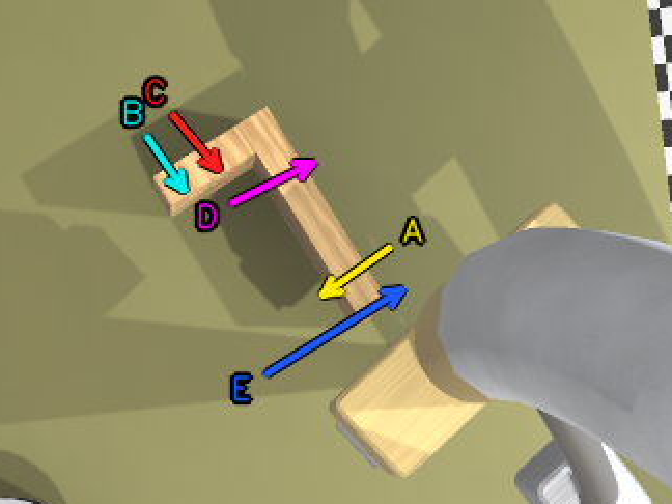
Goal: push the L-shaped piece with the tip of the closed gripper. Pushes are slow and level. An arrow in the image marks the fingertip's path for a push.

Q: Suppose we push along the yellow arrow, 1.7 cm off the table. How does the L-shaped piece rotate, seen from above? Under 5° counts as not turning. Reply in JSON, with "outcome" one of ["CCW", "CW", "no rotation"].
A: {"outcome": "CW"}

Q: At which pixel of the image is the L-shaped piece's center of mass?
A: (278, 205)

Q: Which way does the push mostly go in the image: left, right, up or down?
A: left
